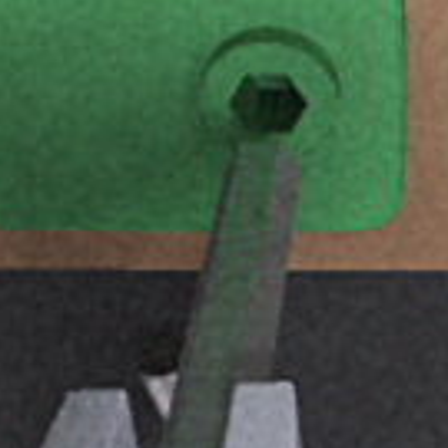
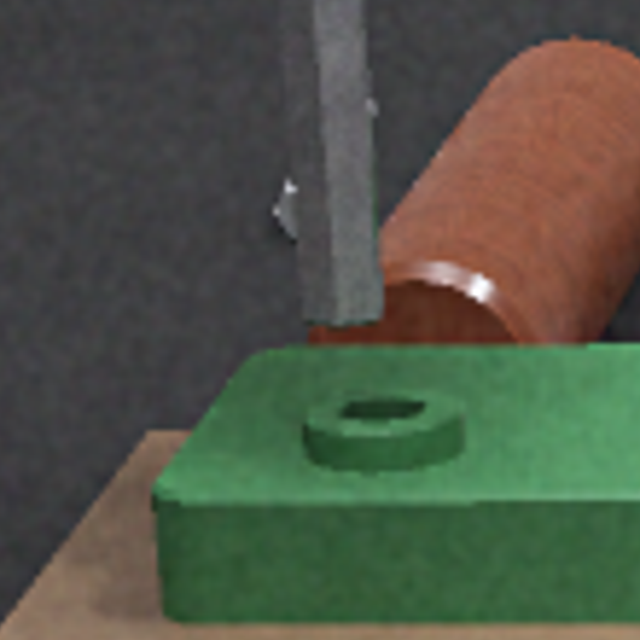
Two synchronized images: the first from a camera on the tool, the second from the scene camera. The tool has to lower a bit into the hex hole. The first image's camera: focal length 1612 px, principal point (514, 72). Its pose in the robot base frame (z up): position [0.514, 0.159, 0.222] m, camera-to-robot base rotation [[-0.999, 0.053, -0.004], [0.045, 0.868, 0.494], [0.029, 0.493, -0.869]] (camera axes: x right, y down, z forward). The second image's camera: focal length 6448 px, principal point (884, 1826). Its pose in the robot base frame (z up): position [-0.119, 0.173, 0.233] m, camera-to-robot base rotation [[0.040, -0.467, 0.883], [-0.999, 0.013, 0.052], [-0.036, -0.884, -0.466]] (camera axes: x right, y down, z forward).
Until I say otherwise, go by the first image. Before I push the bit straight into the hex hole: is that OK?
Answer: Not yet. Turn the bit 3 degrees clockwise, as seen from its back end. Shift the bit 1.0 mm to the left and 3.1 mm nearer to the camera. Then push it straight in.
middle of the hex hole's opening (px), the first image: (268, 103)
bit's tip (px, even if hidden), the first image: (263, 168)
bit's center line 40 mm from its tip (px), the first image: (220, 392)
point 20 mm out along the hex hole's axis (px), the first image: (249, 194)
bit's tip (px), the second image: (344, 318)
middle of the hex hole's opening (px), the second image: (382, 409)
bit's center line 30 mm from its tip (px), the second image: (322, 26)
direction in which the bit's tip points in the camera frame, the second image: [0.04, 0.88, 0.47]
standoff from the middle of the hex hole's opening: 9.7 mm
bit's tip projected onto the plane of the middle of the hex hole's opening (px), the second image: (351, 410)
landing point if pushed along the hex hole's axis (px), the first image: (271, 126)
